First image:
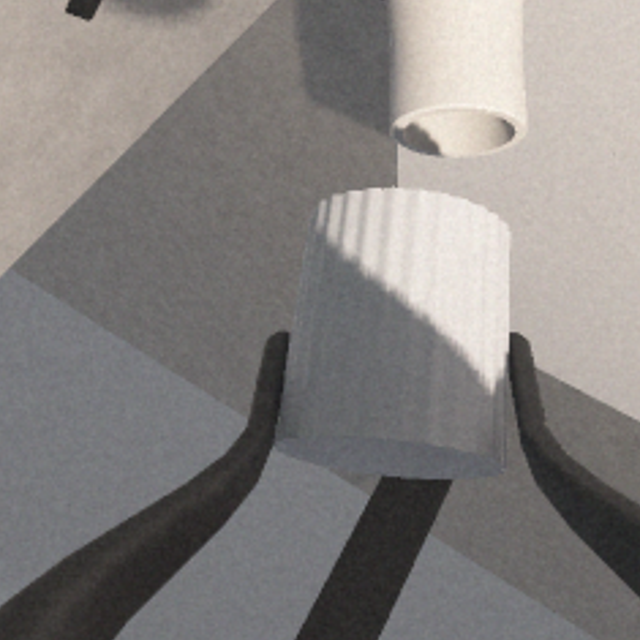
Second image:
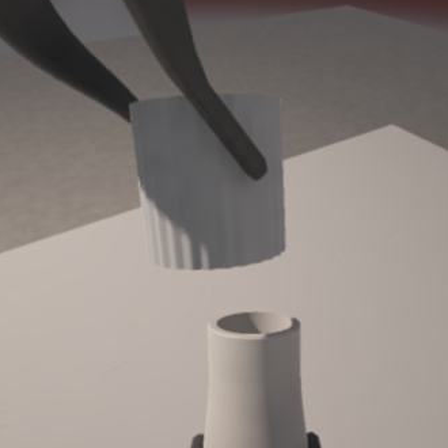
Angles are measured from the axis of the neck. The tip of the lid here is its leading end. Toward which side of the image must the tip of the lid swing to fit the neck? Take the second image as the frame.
Left
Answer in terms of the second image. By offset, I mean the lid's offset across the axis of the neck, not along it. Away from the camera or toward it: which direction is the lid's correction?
Away from the camera.
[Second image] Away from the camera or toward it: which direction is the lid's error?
Toward the camera.
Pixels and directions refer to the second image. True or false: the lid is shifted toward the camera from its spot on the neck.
True
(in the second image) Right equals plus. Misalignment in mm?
-8.7 mm
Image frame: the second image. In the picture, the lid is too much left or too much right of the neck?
Too much left
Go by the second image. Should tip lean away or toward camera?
toward
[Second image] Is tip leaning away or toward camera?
away
